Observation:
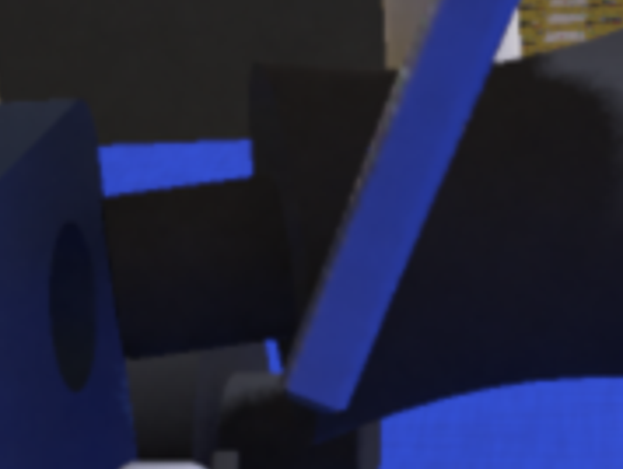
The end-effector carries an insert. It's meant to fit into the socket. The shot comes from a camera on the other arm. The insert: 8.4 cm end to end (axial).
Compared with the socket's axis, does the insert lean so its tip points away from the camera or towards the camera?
Towards
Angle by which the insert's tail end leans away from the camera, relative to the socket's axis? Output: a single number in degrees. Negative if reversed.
16
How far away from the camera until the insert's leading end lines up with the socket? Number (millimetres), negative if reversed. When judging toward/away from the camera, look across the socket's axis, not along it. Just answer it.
-1
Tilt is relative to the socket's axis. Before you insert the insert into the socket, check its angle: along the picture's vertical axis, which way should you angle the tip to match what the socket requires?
Up
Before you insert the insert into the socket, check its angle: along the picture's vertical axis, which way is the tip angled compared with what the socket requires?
Down
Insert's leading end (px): (112, 279)
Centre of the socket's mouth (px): (74, 307)
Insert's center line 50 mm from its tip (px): (468, 229)
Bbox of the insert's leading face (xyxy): [100, 200, 123, 357]
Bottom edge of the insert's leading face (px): (123, 357)
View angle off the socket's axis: 74°
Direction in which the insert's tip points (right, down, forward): [-0.98, 0.15, -0.10]
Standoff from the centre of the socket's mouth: 5 mm
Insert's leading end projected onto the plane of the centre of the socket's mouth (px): (74, 280)
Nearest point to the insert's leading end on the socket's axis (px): (111, 306)
